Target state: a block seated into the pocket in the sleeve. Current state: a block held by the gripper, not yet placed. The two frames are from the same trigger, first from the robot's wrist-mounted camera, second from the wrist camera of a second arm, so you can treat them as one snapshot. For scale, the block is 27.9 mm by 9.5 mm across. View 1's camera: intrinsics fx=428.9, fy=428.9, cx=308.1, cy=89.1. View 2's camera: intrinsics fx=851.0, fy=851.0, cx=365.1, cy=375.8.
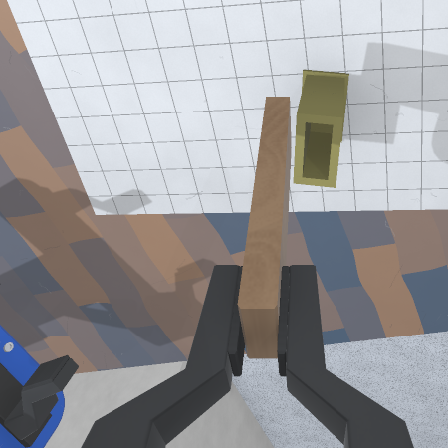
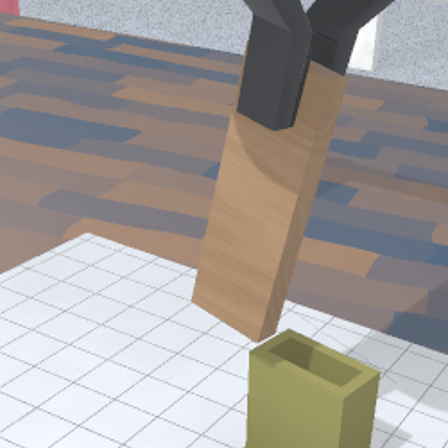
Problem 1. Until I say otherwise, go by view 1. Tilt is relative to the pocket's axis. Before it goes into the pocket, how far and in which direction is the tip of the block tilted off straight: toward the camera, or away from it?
8° toward the camera
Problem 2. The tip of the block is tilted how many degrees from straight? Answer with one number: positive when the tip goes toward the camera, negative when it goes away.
+8°
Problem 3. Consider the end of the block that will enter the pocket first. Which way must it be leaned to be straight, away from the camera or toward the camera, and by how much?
Away from the camera, 8°
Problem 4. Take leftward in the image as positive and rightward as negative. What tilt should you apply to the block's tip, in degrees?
-7°
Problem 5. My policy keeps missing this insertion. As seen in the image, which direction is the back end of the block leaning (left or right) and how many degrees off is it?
Right, 7 degrees
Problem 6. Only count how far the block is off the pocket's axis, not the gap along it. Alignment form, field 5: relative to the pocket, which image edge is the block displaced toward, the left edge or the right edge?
Left edge
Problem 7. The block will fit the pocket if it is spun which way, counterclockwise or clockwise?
clockwise
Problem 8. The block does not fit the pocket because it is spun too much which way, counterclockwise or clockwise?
counterclockwise
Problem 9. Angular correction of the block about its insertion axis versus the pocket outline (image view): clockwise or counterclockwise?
clockwise
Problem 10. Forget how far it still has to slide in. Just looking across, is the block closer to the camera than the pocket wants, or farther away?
closer
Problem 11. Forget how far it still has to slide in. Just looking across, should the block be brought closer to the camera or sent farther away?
farther away
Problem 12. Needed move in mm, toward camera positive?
-20.1 mm
